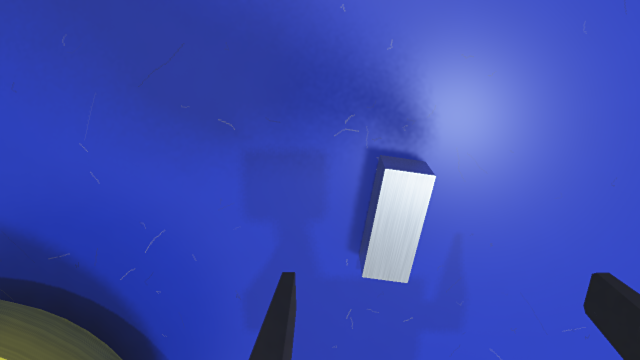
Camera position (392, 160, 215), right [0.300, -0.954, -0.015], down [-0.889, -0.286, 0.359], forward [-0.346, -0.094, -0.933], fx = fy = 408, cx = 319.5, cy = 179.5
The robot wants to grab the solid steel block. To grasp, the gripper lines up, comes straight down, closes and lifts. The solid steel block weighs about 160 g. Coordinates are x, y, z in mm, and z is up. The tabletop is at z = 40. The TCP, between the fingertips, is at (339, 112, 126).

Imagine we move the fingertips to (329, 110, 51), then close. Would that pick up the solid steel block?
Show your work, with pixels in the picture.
Open fingertips: (304, 205) and (476, 205)
Their height above the table: 11 mm
Way in: clear.
The fingers overlap it by 7 mm from their tips.
Width at the pads: 21 mm
Once gripped, the pads press on it head-on.
Weight: about 160 g
Center of mass: (393, 219), 7 mm horizontally from the middle of where it's gripped
The pads can hold that.
Answer: Yes
